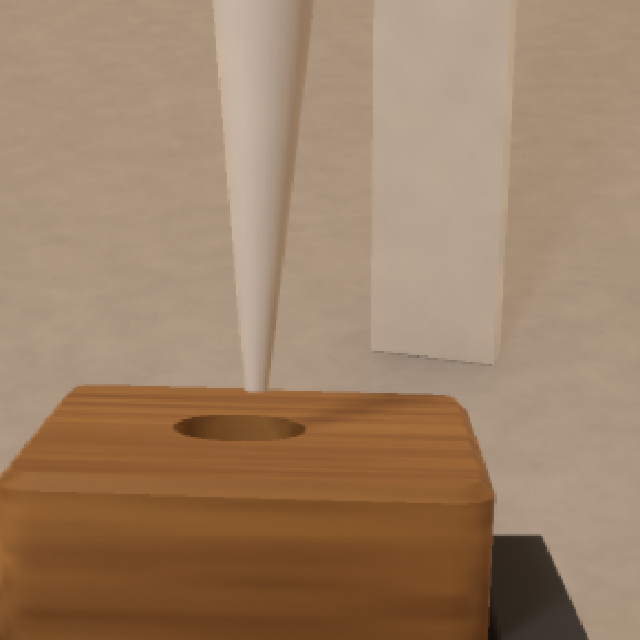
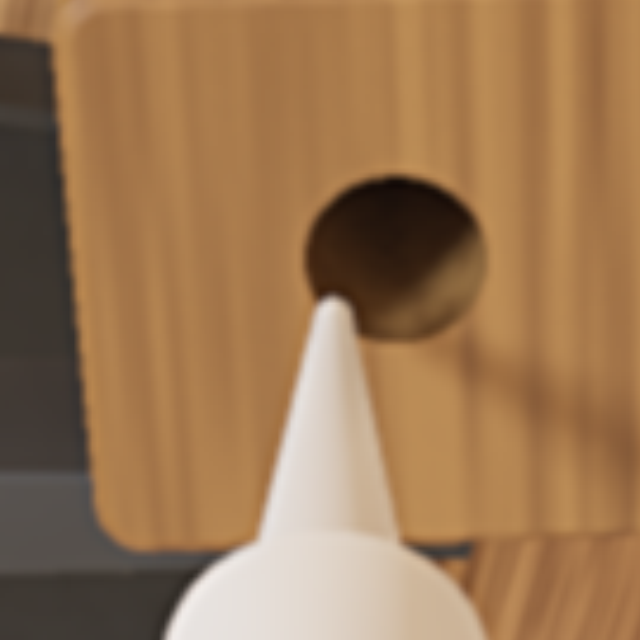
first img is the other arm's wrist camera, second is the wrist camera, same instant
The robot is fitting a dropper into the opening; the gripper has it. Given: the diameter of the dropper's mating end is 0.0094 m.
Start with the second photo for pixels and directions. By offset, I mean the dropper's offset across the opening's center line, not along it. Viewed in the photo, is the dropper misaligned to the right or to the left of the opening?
Left
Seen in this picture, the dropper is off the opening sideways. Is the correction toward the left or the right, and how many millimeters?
Toward the right, 3.6 mm
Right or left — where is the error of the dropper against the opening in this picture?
Left
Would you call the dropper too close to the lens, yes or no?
No
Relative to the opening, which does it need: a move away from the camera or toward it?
toward
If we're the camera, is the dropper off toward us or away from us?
away from us
